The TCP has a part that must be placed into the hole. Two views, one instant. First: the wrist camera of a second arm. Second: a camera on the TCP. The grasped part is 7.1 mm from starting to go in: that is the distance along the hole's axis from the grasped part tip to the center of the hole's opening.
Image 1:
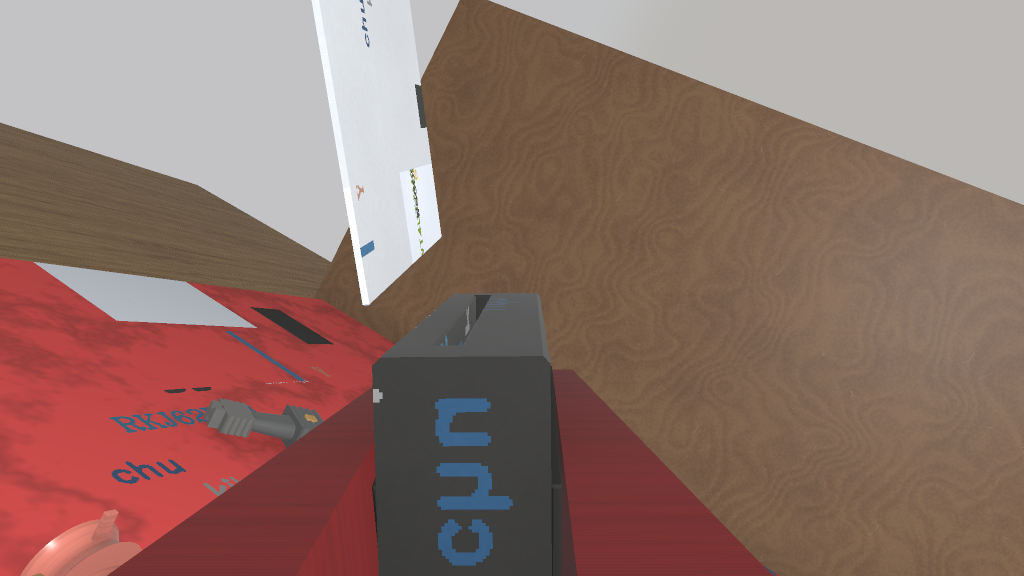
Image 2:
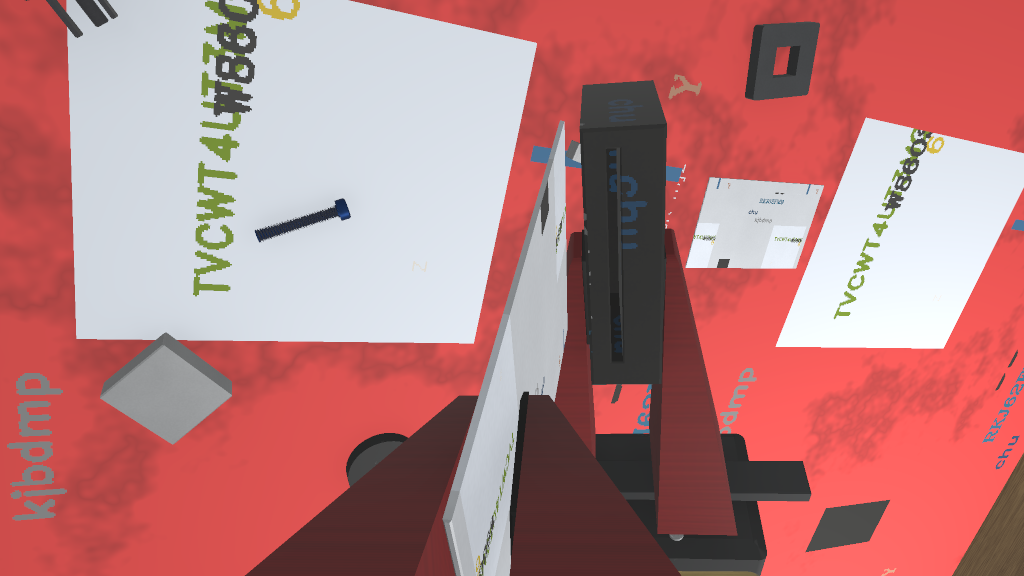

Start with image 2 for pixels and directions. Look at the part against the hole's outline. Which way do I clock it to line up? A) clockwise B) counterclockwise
B
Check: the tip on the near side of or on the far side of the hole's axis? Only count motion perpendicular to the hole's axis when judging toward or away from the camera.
Near side
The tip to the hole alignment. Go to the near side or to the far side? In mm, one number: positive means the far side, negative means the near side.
10.8
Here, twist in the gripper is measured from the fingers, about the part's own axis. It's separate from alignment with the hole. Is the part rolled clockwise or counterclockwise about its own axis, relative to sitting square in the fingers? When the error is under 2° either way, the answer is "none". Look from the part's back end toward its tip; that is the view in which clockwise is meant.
none
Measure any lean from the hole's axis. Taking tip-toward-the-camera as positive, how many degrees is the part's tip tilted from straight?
9 degrees
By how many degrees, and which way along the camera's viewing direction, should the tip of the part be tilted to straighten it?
9° away from the camera
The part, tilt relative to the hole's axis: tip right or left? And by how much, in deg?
Right, 5°
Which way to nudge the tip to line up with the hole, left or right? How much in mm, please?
Right, 11.5 mm
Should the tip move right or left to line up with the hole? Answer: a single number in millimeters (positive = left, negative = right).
-11.5
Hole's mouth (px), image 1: (470, 313)
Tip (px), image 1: (411, 264)
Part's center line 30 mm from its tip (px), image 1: (384, 81)
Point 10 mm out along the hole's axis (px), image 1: (469, 248)
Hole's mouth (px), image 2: (615, 265)
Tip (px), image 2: (564, 236)
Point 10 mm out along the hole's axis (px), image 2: (616, 287)
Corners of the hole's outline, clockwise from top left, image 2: (606, 149), (619, 148), (623, 362), (611, 362)
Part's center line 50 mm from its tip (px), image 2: (525, 414)
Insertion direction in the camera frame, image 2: [0.09, -0.51, 0.86]
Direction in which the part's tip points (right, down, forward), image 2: [0.17, -0.63, 0.76]
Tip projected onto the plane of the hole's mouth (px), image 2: (565, 222)
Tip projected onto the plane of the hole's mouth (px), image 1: (412, 305)
